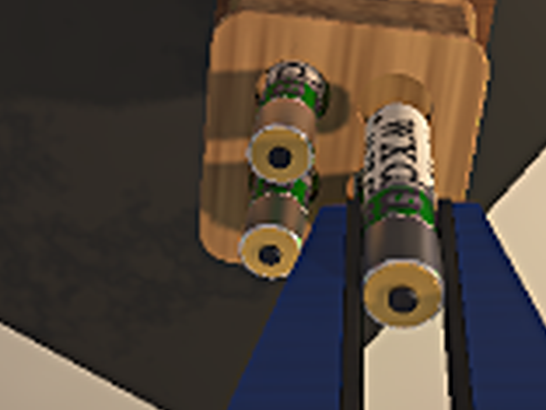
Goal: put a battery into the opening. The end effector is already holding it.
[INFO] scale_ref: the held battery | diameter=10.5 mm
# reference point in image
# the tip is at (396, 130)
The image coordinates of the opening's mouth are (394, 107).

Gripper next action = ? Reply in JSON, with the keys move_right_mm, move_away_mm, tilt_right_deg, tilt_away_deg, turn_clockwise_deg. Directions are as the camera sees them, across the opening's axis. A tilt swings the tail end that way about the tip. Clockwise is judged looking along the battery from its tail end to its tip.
{"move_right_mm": -0.3, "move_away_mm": 0.7, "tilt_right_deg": 0, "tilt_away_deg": 0, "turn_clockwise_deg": 0}

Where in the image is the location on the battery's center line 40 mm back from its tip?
(401, 276)

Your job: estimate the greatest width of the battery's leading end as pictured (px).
60 px

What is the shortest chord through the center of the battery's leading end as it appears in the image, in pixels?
53 px

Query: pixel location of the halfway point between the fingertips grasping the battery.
(400, 224)

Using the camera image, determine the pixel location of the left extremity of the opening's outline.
(357, 108)

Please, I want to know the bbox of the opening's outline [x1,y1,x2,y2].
[357, 73, 432, 140]

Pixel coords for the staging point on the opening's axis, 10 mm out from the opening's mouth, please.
(395, 133)

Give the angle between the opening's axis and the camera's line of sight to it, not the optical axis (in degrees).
26°

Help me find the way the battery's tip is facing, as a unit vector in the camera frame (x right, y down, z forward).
[0.05, -0.37, 0.93]

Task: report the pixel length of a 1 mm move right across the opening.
5.6

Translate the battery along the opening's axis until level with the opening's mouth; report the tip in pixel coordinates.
(396, 103)
